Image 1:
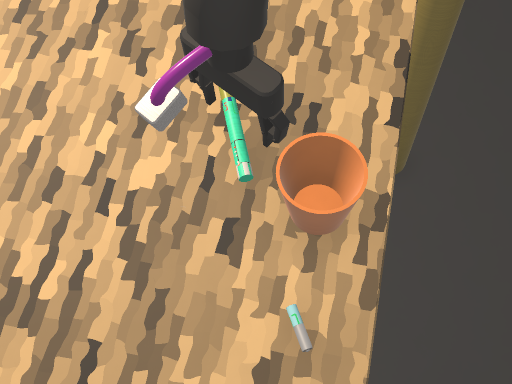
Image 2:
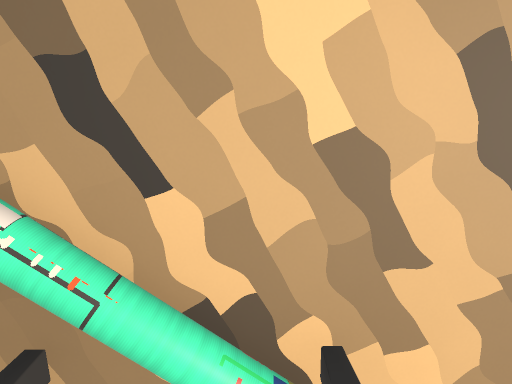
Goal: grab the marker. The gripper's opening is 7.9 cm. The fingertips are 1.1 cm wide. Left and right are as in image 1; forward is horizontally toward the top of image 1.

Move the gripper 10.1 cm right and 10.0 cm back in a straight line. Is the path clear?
No.
